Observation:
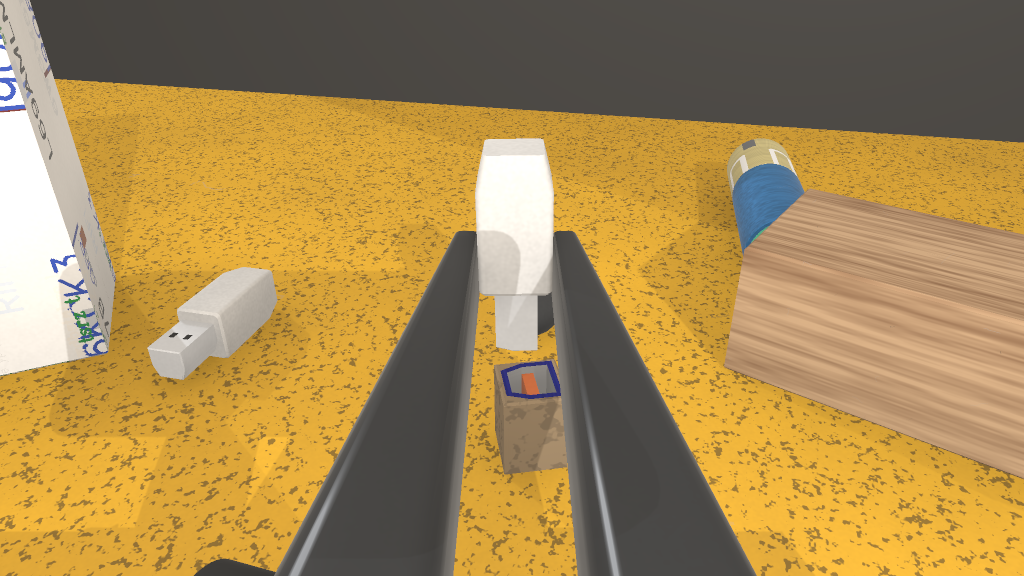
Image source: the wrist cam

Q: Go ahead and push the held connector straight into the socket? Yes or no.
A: No. Twist the held connector 9.4 degrees counterclockwise, as seen from its top. Move the held connector 2.6 mm right and 3.3 mm to the near side. Then push it straight in.
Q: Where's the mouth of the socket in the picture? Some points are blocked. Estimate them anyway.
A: [530, 380]
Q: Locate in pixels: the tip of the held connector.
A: [516, 339]
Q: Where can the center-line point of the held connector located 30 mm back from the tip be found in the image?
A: [514, 182]
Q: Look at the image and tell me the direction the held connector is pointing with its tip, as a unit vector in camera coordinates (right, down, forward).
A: [0.01, 0.88, 0.47]
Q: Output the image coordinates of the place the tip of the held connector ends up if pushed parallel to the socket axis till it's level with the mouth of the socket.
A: [516, 369]
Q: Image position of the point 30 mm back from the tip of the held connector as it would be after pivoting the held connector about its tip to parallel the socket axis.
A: [516, 183]
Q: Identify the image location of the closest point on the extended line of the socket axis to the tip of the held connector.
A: [530, 349]
